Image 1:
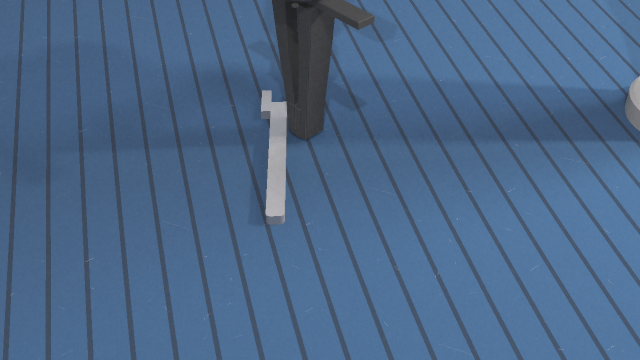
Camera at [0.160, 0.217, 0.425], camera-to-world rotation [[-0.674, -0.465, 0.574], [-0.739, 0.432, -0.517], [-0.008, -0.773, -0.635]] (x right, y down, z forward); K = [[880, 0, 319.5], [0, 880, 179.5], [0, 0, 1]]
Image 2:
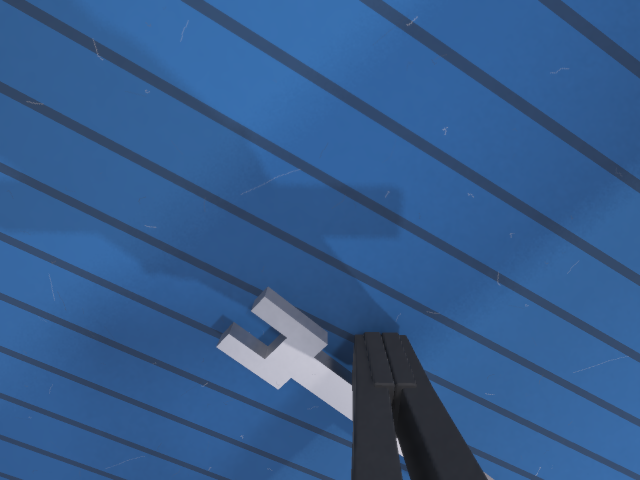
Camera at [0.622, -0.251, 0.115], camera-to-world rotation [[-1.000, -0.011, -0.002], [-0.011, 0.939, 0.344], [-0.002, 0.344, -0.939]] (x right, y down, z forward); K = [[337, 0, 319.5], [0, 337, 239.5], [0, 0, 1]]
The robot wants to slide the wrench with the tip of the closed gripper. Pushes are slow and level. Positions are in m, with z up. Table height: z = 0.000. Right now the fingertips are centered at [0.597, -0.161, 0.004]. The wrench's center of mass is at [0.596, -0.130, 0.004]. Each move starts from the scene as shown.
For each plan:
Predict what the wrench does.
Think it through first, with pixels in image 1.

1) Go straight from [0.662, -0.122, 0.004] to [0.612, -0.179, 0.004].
Center of mass: [277, 145]
Path: [219, 114] to [310, 112]
Looking along the push, its line passes 0.044 m left of the center of mass.
Pushing on the left turns it clockwise.
Answer: It slides, and turns clockwise by about 30° (seen from above).

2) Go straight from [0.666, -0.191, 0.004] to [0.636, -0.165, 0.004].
Center of mass: [277, 145]
Path: [279, 80] to [278, 107]
The line of the push goes through the center of mass.
That leaves almost no lever to turn it.
Answer: It slides along with almost no turn.

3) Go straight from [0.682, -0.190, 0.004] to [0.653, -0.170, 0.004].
Center of mass: [277, 145]
Path: [267, 74] to [270, 96]
The line of the push goes through the center of mass.
That leaves almost no lever to turn it.
Answer: It slides along with almost no turn.

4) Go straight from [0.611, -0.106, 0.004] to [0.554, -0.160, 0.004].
Center of mass: [277, 145]
Path: [242, 149] to [341, 153]
Looking along the push, its line passes 0.007 m right of the center of mass.
Pushing on the right turns it counterclockwise.
Answer: It slides, and turns counterclockwise by about 40° (seen from above).

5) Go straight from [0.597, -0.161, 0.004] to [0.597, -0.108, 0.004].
Center of mass: [277, 145]
Path: [306, 128] to [255, 156]
Looking along the push, its line passes 0.001 m right of the center of mass.
The fingertip meets that side 41° from head-on, so it slides along it, and the force ends up right of the center of mass.
That turns it counterclockwise.
Answer: It slides, and turns counterclockwise by about 20° (seen from above).

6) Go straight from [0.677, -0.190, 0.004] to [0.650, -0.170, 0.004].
Center of mass: [277, 145]
Path: [270, 76] to [272, 97]
The line of the push goes through the center of mass.
That leaves almost no lever to turn it.
Answer: It slides along with almost no turn.
